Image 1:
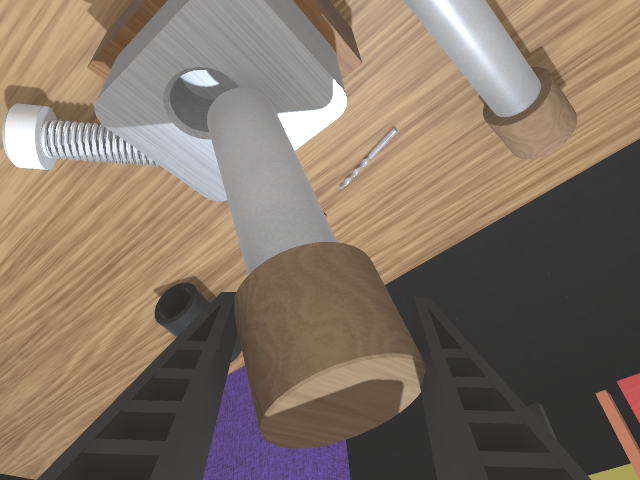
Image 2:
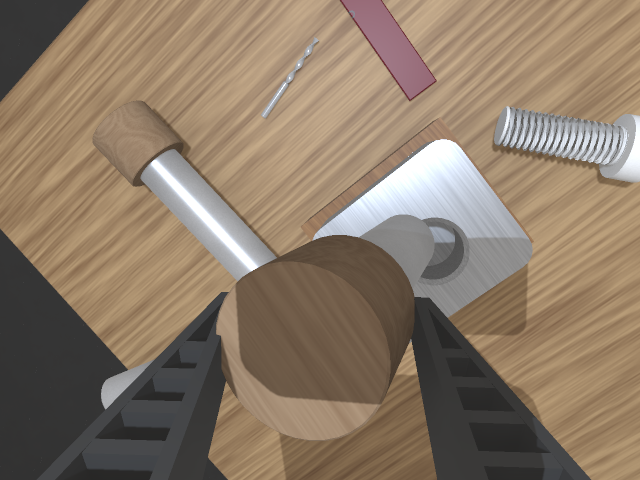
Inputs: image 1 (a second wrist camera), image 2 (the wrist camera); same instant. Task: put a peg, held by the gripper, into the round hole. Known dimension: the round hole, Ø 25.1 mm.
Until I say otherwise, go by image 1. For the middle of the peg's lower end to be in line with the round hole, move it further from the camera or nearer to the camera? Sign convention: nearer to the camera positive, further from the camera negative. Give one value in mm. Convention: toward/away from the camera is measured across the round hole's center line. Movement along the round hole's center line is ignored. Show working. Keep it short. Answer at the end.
Image 1: tip at [240, 116], round hole at [205, 105]
Image 2: tip at [404, 243], round hole at [433, 251]
Let g be the gap along the axis, d the offset away from image 1's camera, and s the offset to the right in image 1
s ≈ 12.9 mm
In image 1 it looks 1.0 mm out along the axis: 0.52 g + 0.85 d - 0.06 s = 1.0
In image 2 it looks -8.3 mm out along the axis: 0.24 g - 0.71 d - 0.66 s = -8.3
Solving: g = 2.5 mm, d = 0.5 mm
Answer: 0.5

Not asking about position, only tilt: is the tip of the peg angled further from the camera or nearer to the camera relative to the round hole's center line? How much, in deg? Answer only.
Further, 3°

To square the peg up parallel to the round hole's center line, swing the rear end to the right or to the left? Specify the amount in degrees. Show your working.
Tip at [240, 116]
50 mm back along its center line: [272, 204]
If it were straight, that would be at [235, 209]
The difference has a component of 36.8 px to the right
At about 3.44 px/mm, that's 36.8 / 3.44 = 10.7 mm
Its rear end leans asin(10.7 / 50) = 12° that way, so its tip points to the left
Answer: Left, 12°
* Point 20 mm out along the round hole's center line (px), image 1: [200, 137]
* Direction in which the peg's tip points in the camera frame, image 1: [-0.30, -0.69, 0.66]
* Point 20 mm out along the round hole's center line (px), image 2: [439, 263]
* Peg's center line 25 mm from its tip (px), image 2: [392, 255]
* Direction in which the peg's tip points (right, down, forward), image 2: [0.35, -0.18, 0.92]
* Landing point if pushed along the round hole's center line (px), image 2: [404, 242]
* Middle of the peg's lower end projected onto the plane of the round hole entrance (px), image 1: [240, 113]
